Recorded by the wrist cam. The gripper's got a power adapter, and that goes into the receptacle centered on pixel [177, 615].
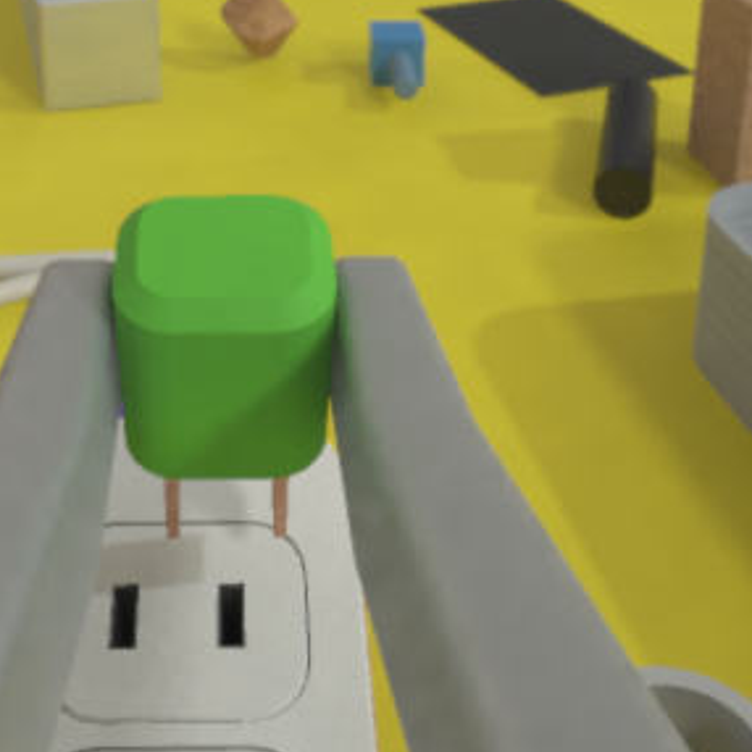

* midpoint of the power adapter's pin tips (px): [226, 516]
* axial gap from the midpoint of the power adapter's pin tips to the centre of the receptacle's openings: 6.8 mm
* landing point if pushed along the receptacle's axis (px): [227, 548]

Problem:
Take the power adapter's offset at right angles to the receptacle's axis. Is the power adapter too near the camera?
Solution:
No

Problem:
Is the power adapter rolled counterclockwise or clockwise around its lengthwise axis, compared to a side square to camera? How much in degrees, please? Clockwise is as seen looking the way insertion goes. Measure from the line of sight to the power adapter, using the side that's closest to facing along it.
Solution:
0°

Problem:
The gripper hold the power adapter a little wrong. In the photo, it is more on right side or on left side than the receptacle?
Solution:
Right side

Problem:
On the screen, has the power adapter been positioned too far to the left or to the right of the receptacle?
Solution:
It has been positioned too far to the right.
